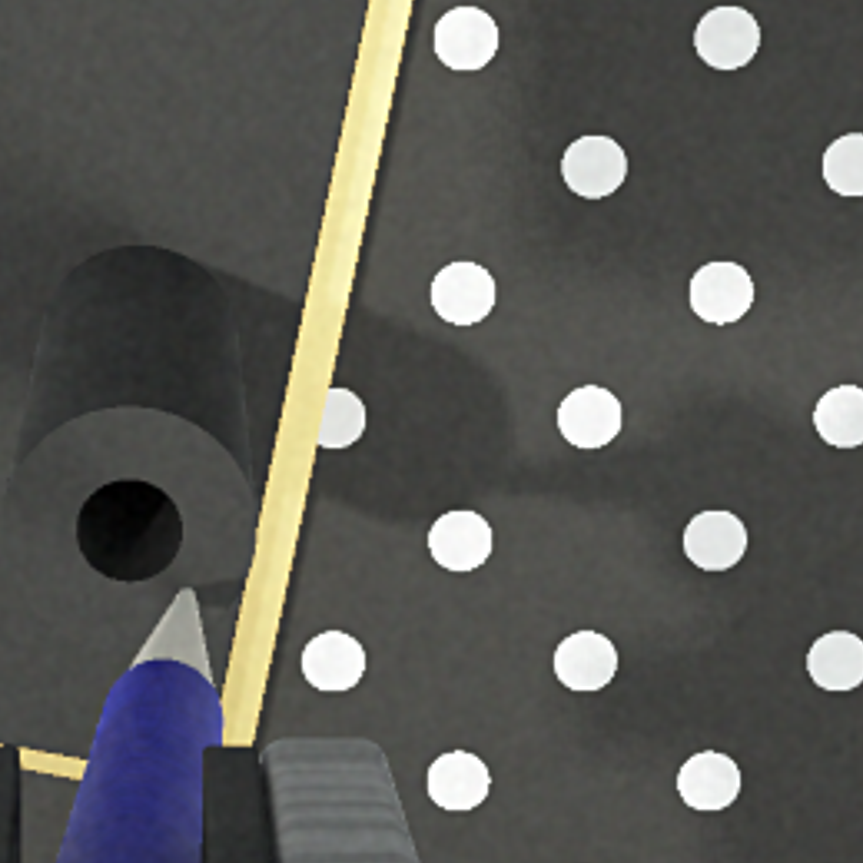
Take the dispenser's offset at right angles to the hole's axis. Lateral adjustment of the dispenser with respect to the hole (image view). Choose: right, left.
Left
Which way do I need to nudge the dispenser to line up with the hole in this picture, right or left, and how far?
Left, 4 mm
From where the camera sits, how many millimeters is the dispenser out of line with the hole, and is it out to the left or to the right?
4 mm, to the right
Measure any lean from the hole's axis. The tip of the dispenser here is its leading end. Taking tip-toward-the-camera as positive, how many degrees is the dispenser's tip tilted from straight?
-12 degrees
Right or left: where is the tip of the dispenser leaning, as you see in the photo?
right
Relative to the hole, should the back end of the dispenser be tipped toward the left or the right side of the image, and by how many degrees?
Toward the right side, 2 degrees
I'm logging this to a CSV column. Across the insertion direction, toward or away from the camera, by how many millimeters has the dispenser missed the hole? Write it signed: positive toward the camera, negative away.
-5
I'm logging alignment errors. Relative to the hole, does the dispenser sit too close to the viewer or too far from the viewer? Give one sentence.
It sits too far from the viewer.
